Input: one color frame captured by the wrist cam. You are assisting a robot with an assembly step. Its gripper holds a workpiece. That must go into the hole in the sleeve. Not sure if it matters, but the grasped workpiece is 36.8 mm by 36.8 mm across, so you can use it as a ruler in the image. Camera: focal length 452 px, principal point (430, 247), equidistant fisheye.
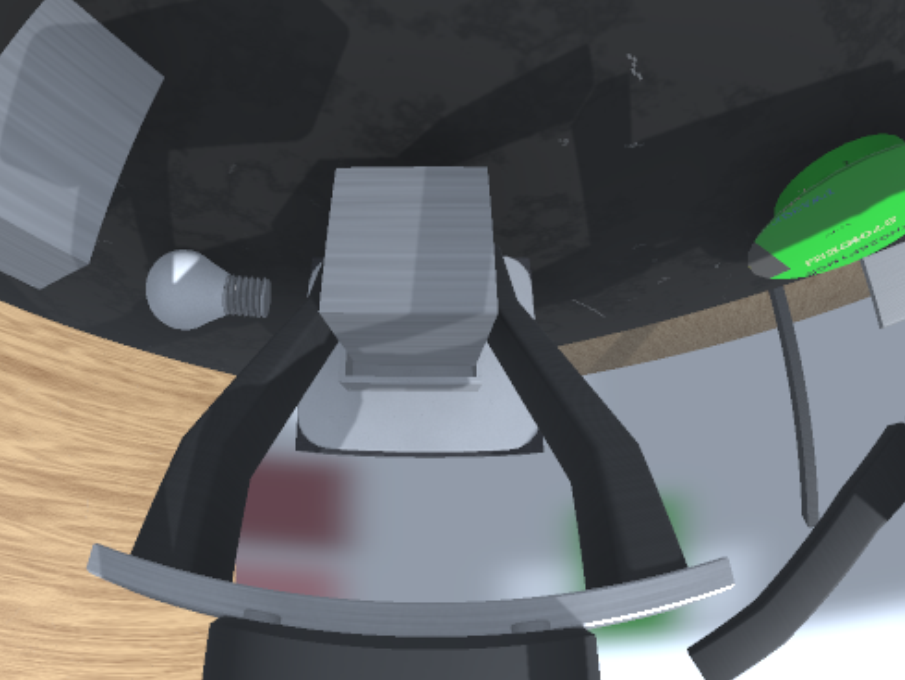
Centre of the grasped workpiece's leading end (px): (416, 309)
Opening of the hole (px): (411, 314)
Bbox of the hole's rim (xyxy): [345, 257, 476, 376]
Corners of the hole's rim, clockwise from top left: (353, 257), (472, 257), (476, 376), (345, 375)
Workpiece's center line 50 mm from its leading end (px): (409, 234)
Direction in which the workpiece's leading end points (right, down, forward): [0.00, 0.46, 0.89]
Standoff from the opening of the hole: 1.9 mm
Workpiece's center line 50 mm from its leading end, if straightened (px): (410, 234)
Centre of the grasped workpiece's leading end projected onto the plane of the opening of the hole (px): (416, 311)
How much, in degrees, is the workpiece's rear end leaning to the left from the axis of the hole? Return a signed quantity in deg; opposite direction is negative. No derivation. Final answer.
0
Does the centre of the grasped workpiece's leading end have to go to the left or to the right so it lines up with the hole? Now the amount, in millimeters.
Left, 1.8 mm
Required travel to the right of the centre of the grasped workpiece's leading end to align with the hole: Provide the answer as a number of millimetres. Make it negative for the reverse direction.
-1.8
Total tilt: 0 degrees
